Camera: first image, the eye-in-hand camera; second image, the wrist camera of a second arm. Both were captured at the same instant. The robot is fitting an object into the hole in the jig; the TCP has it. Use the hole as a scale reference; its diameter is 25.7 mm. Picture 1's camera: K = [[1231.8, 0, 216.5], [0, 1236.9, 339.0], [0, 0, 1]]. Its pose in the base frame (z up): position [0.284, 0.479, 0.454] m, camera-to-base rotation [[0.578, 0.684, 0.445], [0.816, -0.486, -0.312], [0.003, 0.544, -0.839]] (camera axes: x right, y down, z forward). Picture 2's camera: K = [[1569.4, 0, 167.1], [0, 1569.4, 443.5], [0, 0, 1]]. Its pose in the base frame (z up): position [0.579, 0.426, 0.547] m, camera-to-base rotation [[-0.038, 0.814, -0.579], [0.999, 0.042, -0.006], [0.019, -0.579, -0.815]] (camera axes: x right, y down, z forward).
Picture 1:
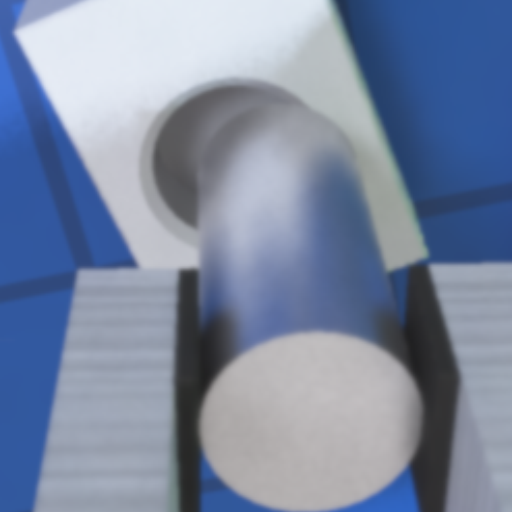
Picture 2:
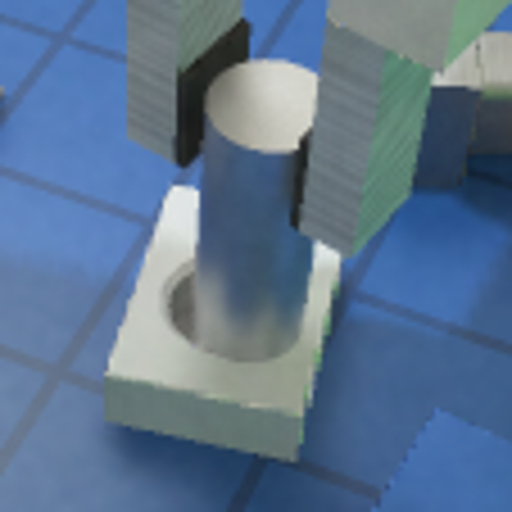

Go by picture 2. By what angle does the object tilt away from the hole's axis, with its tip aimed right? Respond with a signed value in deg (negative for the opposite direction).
-1
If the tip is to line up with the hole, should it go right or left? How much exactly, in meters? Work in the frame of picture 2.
Left, 0.0048 m
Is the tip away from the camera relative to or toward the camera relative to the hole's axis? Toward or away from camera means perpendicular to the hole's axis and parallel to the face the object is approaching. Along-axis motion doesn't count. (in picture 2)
Toward
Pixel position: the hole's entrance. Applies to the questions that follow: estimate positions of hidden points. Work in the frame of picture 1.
x=235, y=170
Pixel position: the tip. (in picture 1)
x=278, y=179
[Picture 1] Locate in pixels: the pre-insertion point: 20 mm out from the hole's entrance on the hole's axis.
x=238, y=232
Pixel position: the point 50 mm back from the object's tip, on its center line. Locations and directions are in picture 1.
x=302, y=362
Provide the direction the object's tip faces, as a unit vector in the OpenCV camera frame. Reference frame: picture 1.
[-0.02, -0.54, 0.84]
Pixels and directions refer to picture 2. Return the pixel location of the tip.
x=247, y=318
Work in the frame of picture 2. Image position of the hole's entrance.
x=226, y=301
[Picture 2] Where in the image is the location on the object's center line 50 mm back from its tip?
x=265, y=153
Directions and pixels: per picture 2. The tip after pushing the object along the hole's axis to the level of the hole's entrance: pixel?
x=247, y=319
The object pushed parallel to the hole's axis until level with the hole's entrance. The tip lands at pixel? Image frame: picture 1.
x=278, y=178
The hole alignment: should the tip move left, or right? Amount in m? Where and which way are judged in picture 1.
Left, 0.0064 m
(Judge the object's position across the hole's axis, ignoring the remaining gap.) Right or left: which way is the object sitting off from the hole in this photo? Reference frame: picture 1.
right
